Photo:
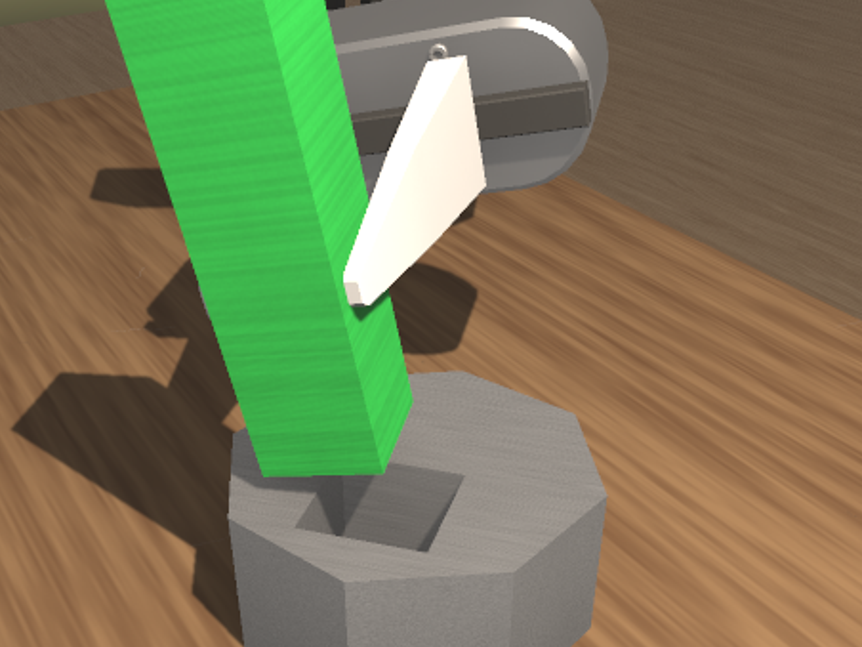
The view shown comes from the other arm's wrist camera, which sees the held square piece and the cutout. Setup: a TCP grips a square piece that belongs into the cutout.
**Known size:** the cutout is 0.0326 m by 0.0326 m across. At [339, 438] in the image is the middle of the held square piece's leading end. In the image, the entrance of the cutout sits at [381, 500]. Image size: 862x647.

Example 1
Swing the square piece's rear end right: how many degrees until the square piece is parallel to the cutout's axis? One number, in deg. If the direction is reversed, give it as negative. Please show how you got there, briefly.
Leading end at [339, 438]
50 mm back along its center line: [287, 249]
If it were straight, that would be at [330, 243]
The difference has a component of 42.4 px left
At about 4.57 px/mm, that's 42.4 / 4.57 = 9.3 mm
Its rear end leans asin(9.3 / 50) = 11° that way, so its leading end points right
=> +11
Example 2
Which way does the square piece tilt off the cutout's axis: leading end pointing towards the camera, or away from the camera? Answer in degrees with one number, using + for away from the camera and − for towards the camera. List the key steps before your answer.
If it were straight, the square piece would be seen about 58° from end-on
It's seen about 58° from end-on
Its rear end leans 58 - 58 = 0°
=> 0
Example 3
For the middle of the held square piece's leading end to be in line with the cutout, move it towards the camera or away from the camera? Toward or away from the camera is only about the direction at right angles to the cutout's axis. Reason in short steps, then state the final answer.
Leading end at [339, 438], cutout at [381, 500]
Gap along the axis ≈ 9.2 mm
Pushed straight in, it lands at [341, 469]
Its miss has a component of 33.0 px away from the camera
Scale that way ≈ 2.32 px/mm
Offset = 33.0 / 2.32 = 14.2 mm
=> towards
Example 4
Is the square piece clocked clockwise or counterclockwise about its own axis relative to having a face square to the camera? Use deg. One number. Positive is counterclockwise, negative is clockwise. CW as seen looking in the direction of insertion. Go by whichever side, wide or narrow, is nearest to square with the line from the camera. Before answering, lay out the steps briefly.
Across its leading end, its midline runs from [282, 440] to [398, 436]
Square to the camera, that would run from [279, 455] to [399, 421]
So it's rolled about 25° clockwise
=> -25
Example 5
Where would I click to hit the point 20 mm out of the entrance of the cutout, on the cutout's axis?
[380, 429]
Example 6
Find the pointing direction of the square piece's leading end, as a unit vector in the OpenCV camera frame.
[0.23, 0.76, 0.61]
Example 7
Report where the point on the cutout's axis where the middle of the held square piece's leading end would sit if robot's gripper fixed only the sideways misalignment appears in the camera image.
[381, 469]
